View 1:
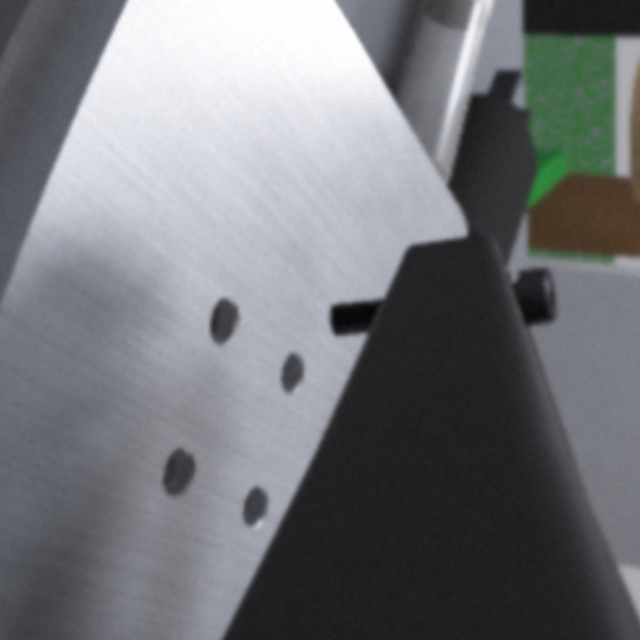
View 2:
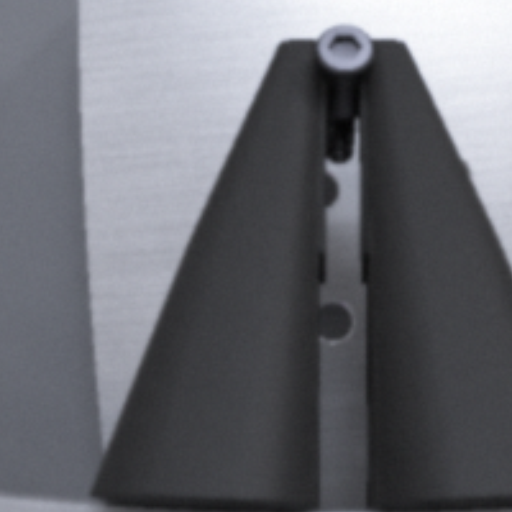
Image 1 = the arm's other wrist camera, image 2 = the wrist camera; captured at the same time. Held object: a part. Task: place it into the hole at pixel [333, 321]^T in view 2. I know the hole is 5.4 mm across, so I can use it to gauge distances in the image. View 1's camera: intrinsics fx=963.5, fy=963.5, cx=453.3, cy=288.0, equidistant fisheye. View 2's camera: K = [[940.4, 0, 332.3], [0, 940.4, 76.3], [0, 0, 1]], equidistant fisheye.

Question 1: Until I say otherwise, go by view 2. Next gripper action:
Tilt the part's rear end 15° toward the bottom of the picture, pivoting on its tip. Move the part 1 mm left and 21 mm toward the bottom of the picture. Then slide it straight in.
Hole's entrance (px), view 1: [179, 473]
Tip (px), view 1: [334, 320]
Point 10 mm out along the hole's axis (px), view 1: [253, 491]
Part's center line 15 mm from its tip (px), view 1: [462, 305]
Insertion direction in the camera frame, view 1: [-0.93, -0.09, 0.35]
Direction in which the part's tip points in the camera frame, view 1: [-0.97, 0.12, 0.21]
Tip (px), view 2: [339, 151]
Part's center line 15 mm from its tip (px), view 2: [342, 93]
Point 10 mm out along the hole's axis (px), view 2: [332, 321]
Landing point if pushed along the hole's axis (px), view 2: [339, 167]
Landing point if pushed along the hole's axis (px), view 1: [243, 309]
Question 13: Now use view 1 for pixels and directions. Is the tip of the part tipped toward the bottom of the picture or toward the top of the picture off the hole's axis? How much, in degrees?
14° down
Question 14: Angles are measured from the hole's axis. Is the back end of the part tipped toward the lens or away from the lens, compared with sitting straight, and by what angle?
Away from the lens, 6°
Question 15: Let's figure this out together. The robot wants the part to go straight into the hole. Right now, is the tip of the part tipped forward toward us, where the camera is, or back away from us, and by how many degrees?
Forward toward us, 6 degrees.
